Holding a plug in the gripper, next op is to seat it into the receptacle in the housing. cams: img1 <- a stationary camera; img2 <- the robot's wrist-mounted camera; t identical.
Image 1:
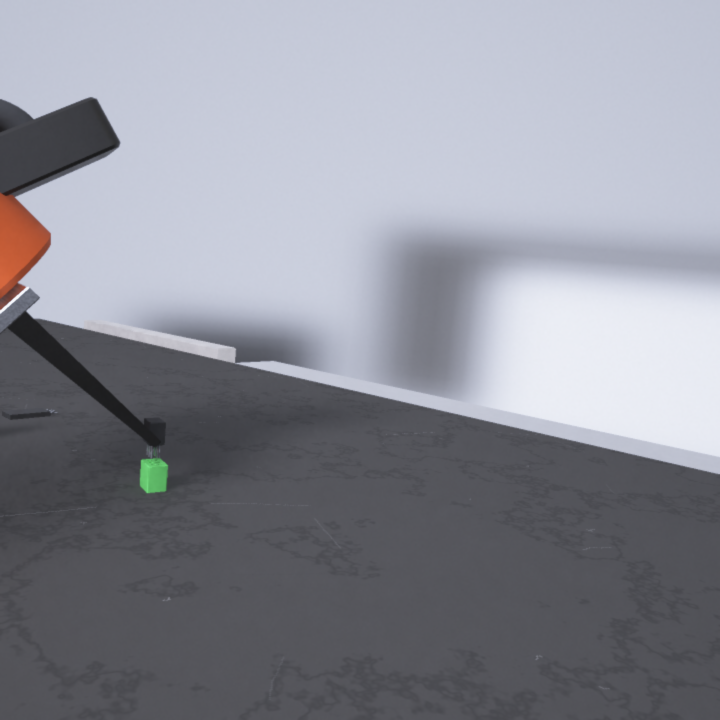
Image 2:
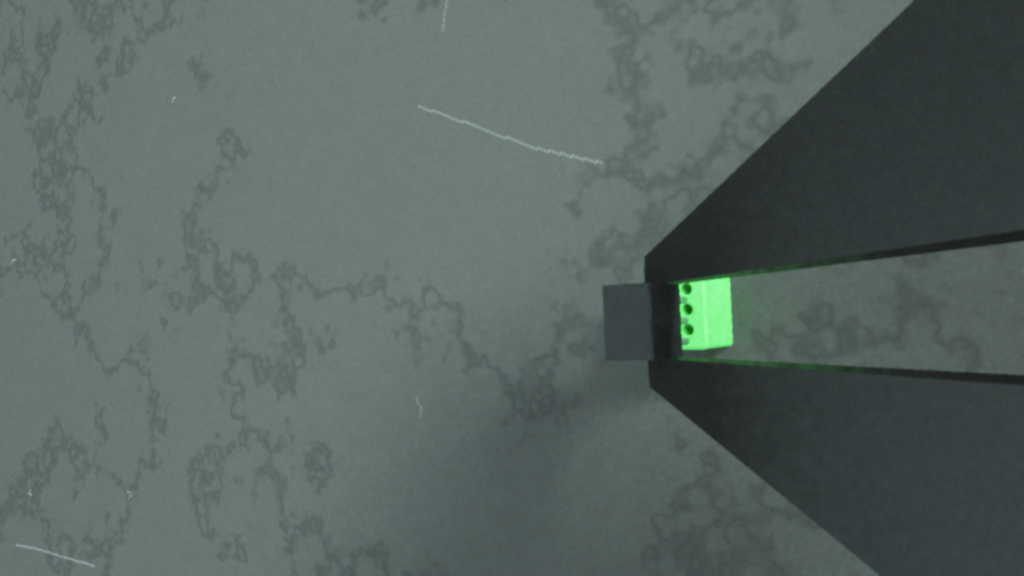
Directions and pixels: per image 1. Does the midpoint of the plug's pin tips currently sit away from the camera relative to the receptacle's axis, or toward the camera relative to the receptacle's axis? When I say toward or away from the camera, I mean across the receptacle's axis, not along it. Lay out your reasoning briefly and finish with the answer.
Image 1: tip at [152, 456], receptacle at [154, 462]
Image 2: tip at [675, 320], receptacle at [677, 310]
Let g be the gap along the axis, d the offset away from image 1's camera, and s the offset to the right in image 1
s ≈ -1.1 mm
In image 1 it looks 3.1 mm out along the axis: 0.96 g + 0.28 d = 3.1
In image 2 it looks 1.8 mm across the axis (down is positive): 0.97 d - 0.26 s = 1.8
Solving: g = 2.8 mm, d = 1.6 mm
Final answer: away

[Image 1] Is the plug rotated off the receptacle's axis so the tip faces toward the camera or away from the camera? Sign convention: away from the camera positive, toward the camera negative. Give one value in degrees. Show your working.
Tip at [152, 456]
10 mm back along its center line: [153, 437]
If it were straight, that would be at [153, 437]
The difference has a component of 0.0 px away from the camera
At about 0.48 px/mm, that's 0.0 / 0.48 = 0.0 mm
Its back end leans asin(0.0 / 10) = 0° that way
Final answer: 0

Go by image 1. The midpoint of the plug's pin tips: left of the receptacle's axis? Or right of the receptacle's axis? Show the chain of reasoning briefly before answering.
Tip at [152, 456], receptacle at [154, 462]
Gap along the axis ≈ 2.7 mm
Pushed straight in, it lands at [152, 461]
Its miss has a component of 2.3 px left
Scale that way ≈ 2.0 px/mm
Offset = 2.3 / 2.0 = 1.2 mm
Final answer: left
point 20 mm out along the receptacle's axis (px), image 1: [156, 424]
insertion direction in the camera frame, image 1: [-0.10, 0.99, 0.12]
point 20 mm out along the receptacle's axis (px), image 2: [629, 310]
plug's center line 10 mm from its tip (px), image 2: [651, 321]
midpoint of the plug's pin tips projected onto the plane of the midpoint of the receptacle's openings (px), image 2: [681, 320]
